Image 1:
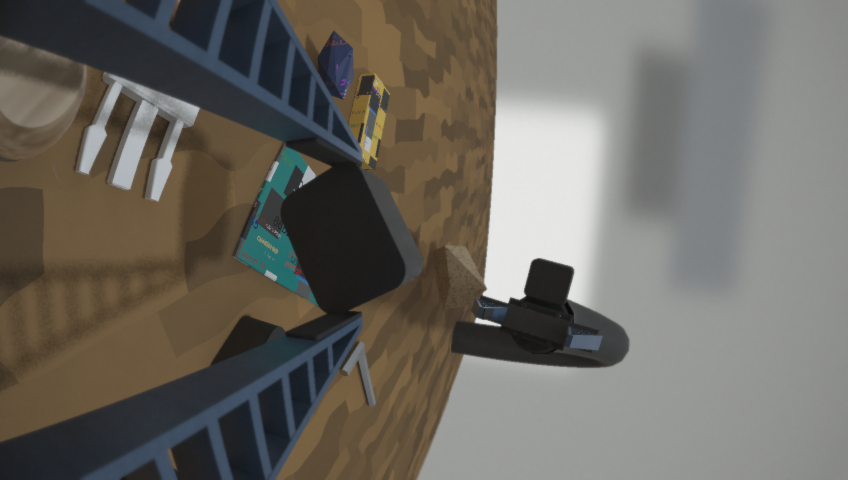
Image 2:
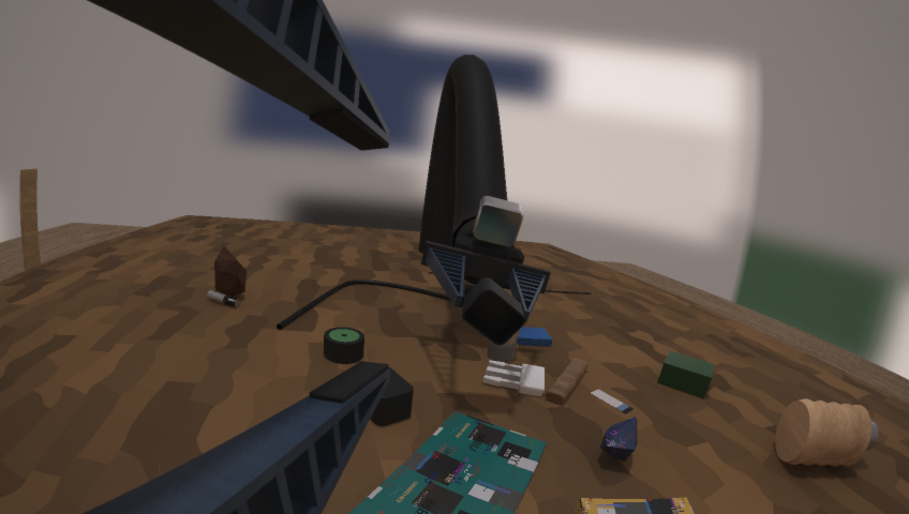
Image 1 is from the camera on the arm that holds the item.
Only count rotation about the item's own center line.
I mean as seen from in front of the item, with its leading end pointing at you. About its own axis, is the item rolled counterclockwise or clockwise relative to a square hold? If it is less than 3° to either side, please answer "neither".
Clockwise

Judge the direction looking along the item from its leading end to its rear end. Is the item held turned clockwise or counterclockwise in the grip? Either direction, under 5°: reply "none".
Clockwise

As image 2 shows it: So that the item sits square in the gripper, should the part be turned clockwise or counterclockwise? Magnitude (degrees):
Counterclockwise, 26.5°
